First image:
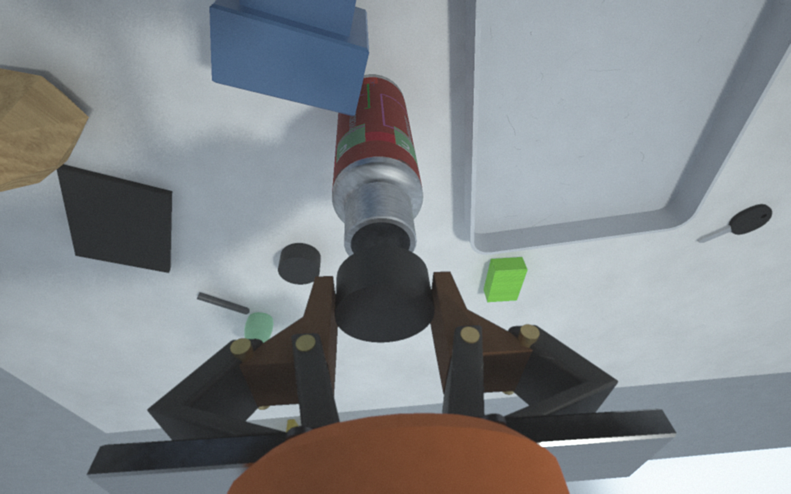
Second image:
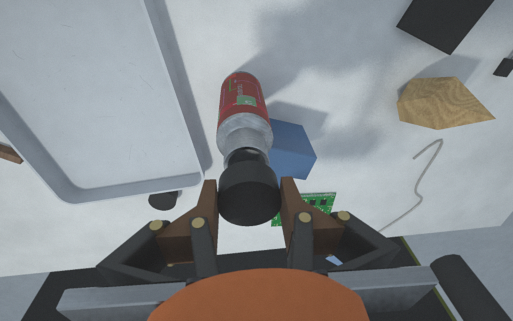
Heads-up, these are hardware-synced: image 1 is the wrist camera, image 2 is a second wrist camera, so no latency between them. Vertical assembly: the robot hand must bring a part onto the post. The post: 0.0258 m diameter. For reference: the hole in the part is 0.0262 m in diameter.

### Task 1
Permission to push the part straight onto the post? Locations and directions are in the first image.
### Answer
Yes. It's lined up and straight, so guide it straight on.
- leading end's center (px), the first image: (382, 277)
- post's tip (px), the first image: (380, 244)
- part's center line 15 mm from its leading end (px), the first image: (385, 316)
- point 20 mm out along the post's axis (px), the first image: (383, 289)
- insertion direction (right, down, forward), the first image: [-0.07, -0.71, 0.71]
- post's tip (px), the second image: (246, 165)
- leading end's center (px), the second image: (248, 183)
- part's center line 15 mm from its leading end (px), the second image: (249, 205)
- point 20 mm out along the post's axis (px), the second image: (248, 190)
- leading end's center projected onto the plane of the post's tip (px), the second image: (246, 165)
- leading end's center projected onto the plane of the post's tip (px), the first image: (380, 244)
